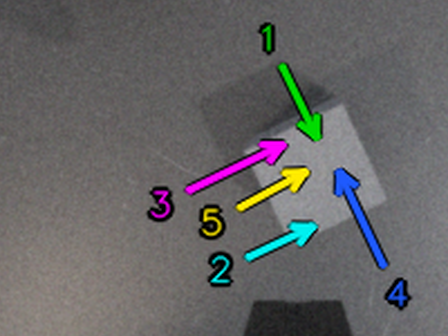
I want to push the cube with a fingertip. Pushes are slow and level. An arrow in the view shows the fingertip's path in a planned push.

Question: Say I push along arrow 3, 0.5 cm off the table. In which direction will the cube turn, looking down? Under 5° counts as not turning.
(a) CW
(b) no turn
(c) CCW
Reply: a
